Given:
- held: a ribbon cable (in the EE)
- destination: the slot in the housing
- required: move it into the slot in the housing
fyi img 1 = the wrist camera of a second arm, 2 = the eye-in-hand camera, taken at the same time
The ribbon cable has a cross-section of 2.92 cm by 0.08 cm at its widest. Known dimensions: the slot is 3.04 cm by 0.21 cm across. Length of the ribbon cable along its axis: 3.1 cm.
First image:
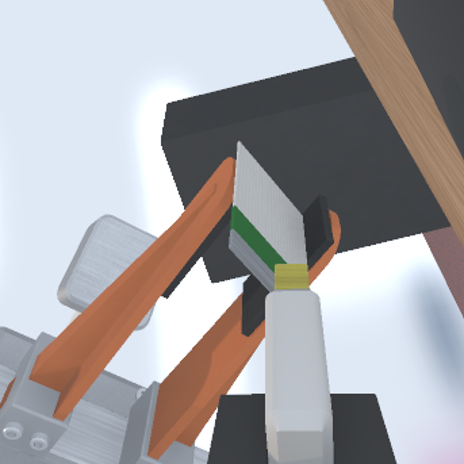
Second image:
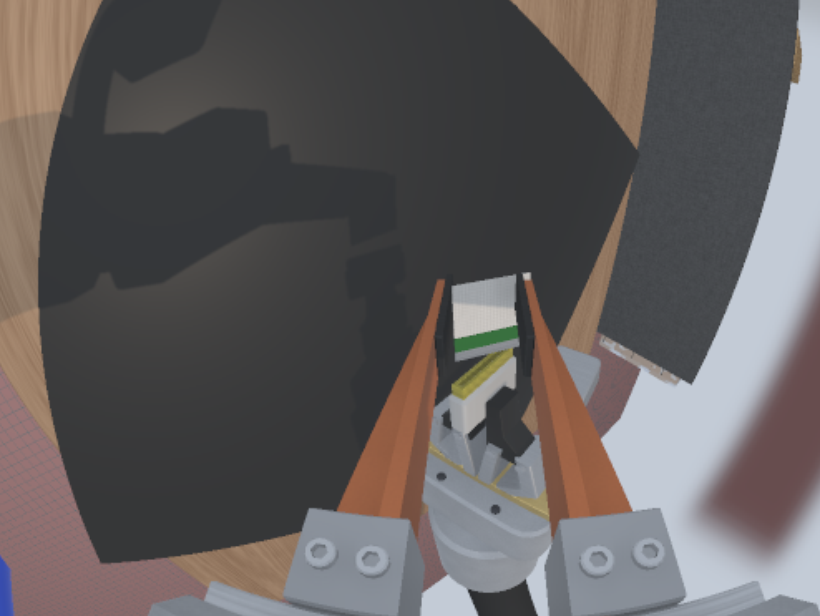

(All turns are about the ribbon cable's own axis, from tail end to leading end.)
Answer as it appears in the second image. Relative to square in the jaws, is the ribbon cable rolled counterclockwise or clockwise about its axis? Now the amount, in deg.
Counterclockwise, 22°
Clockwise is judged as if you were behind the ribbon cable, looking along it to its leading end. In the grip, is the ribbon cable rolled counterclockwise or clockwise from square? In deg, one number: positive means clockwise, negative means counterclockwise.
-22
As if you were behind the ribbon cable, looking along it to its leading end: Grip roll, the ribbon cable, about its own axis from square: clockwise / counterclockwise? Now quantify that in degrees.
Counterclockwise, 22°
